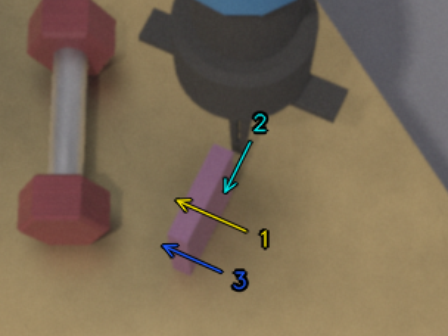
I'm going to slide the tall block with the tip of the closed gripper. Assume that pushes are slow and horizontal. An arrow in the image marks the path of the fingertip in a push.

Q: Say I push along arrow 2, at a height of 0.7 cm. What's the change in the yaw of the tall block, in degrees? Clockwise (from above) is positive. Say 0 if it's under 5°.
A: 0
